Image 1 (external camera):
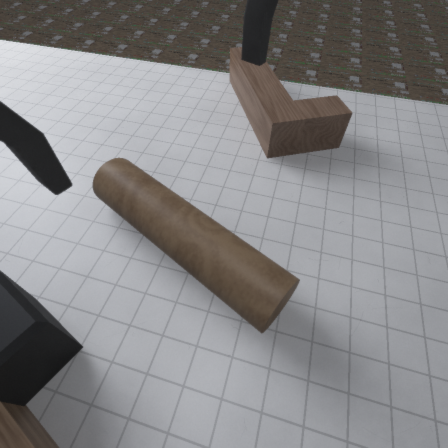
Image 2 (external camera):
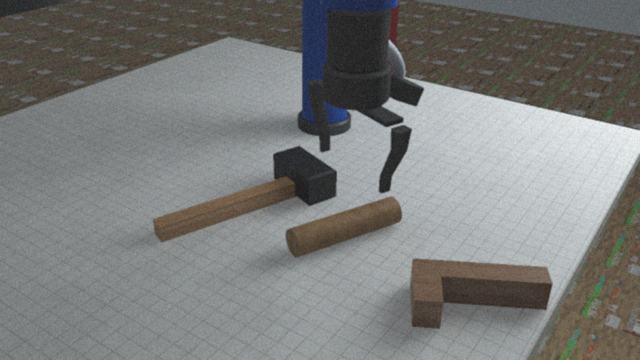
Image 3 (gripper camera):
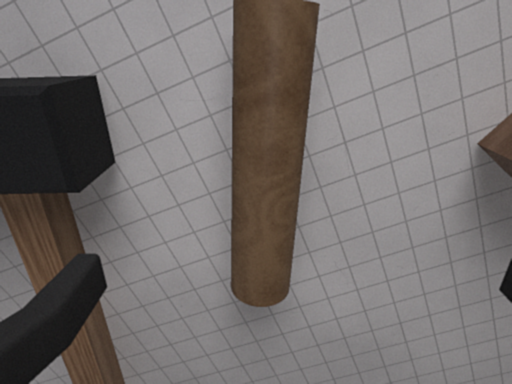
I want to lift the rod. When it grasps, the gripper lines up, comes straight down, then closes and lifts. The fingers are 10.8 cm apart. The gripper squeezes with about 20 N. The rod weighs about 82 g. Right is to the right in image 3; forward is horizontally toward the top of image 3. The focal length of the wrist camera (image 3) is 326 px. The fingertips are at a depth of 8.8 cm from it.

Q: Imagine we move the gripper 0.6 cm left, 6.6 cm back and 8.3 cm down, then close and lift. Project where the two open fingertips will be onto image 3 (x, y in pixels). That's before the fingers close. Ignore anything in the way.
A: [176, 271] and [361, 272]

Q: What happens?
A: It's held firmly, and lifts cleanly.
